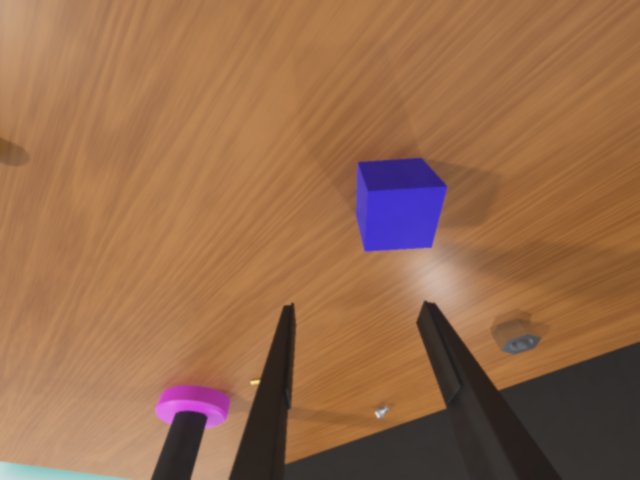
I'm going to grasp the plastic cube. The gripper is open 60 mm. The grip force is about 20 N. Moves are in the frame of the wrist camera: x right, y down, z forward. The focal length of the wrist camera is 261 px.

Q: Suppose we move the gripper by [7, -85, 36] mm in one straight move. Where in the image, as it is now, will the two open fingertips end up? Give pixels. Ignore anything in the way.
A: [311, 160] and [408, 159]

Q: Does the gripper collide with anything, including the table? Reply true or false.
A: true

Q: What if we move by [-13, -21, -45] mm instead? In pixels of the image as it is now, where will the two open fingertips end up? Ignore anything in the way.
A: [239, 286] and [433, 283]

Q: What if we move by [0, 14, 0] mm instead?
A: [295, 342] and [419, 339]
